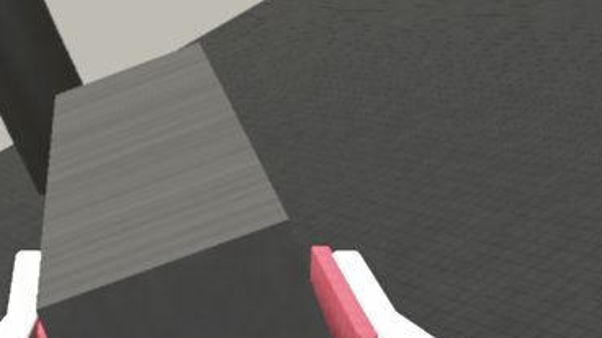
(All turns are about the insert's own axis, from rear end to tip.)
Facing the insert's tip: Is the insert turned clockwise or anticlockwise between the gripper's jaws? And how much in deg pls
Clockwise, 21°
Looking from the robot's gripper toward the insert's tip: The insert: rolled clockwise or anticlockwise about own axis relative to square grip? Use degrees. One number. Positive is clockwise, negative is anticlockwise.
-21
